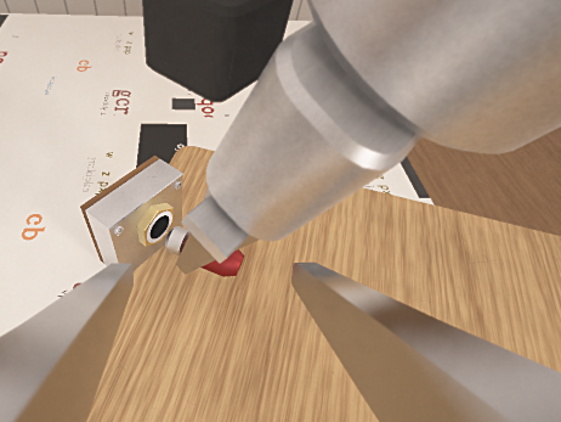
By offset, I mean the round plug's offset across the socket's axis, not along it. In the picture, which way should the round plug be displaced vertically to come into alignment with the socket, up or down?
Up

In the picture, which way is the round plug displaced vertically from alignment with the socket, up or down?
Down

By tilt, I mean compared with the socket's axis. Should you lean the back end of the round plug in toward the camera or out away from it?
toward

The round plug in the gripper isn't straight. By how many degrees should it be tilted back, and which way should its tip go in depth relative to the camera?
8°, tip away from the camera

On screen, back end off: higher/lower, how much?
Higher, 14°

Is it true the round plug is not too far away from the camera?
No

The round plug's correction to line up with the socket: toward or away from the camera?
Toward

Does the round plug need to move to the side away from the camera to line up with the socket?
No
